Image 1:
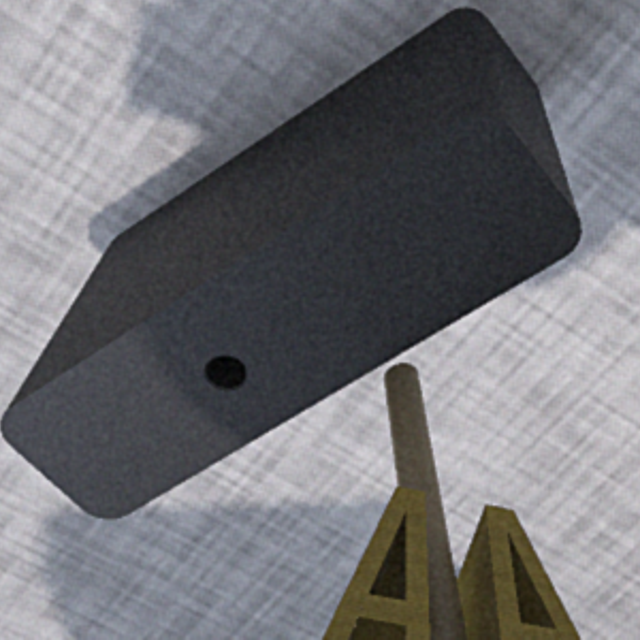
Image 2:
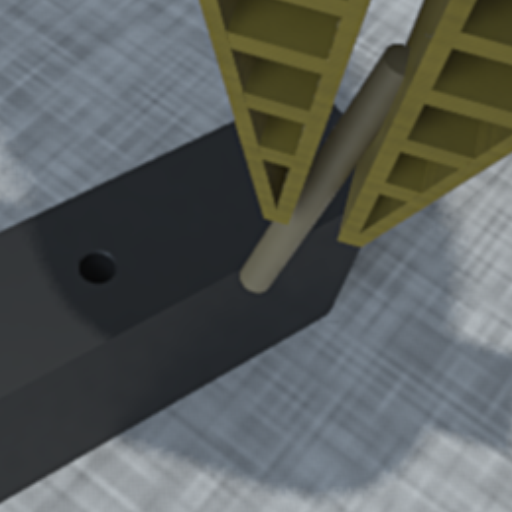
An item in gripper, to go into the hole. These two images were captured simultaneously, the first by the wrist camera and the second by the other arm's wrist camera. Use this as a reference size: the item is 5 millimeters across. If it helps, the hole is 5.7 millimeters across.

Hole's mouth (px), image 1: [226, 373]
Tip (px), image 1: [401, 376]
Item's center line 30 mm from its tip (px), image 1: [435, 596]
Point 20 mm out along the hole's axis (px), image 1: [185, 501]
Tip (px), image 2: [255, 278]
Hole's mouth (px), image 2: [97, 267]
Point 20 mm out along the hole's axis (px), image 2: [104, 189]
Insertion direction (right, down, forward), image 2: [-0.08, 0.51, 0.85]
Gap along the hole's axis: 1 mm
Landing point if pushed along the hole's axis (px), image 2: [254, 279]
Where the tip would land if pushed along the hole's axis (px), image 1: [401, 373]

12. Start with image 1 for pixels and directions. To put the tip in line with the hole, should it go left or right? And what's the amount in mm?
Left, 24 mm

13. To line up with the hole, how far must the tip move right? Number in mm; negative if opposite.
-24

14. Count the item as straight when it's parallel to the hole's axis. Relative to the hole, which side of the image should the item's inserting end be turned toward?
Right

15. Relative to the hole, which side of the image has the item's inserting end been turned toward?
Left
